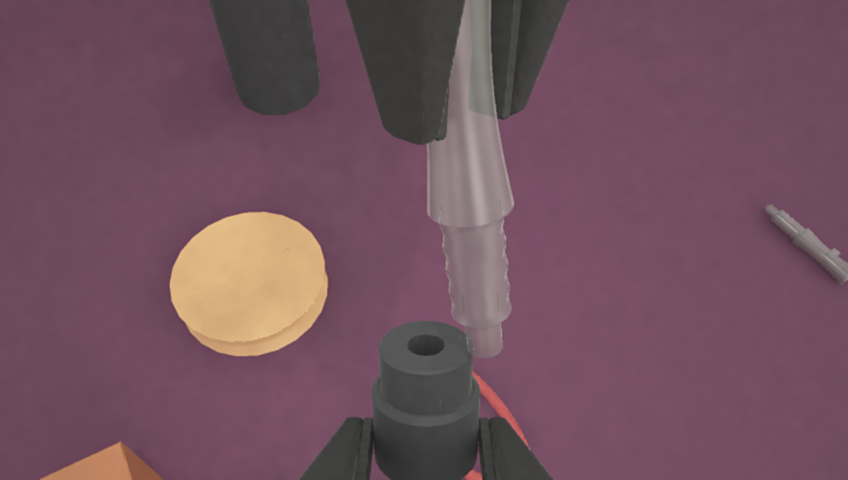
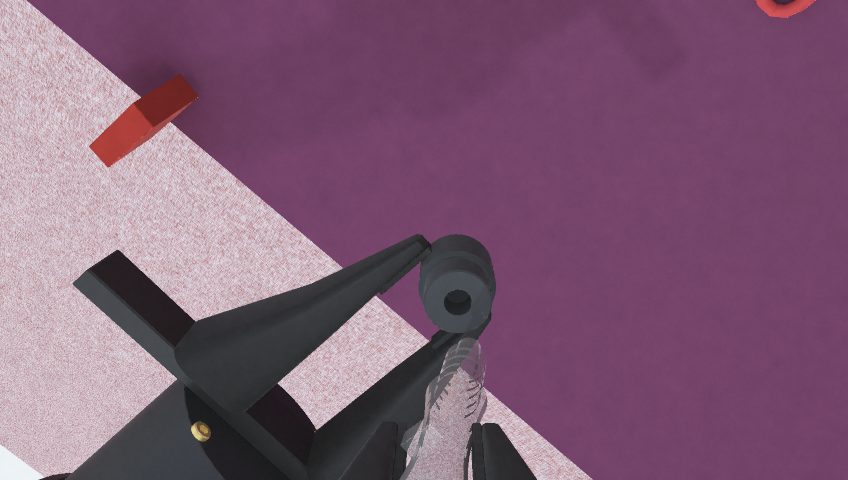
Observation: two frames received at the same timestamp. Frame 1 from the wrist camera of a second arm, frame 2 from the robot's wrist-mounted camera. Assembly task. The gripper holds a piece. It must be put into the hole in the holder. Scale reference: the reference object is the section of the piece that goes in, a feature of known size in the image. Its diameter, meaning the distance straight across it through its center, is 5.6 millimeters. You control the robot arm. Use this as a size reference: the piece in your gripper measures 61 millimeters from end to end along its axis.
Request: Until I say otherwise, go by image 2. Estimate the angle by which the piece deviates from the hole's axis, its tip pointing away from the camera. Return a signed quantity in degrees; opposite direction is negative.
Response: 3
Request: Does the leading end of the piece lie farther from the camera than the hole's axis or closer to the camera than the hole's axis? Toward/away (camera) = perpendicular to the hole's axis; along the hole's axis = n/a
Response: Farther
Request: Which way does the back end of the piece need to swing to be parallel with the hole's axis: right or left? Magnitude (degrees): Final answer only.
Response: 8 degrees right
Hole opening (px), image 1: (425, 344)
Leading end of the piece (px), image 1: (485, 347)
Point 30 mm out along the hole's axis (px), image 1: (425, 174)
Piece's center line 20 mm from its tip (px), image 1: (473, 239)
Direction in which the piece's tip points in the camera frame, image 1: [0.13, 0.86, 0.50]
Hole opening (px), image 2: (458, 302)
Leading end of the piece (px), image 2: (469, 348)
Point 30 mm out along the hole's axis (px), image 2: (461, 364)
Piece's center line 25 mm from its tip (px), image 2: (456, 398)
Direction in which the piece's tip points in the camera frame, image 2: [0.16, -0.27, 0.95]
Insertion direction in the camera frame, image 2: [0.02, -0.32, 0.95]
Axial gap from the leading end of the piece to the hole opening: 0.26 cm
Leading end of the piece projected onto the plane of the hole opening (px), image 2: (468, 343)
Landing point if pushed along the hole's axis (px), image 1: (484, 361)
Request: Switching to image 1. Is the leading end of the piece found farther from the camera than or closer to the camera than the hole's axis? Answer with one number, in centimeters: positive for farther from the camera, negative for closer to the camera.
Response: -0.44
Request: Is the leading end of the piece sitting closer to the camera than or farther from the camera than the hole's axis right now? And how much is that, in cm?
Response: 0.44 cm closer
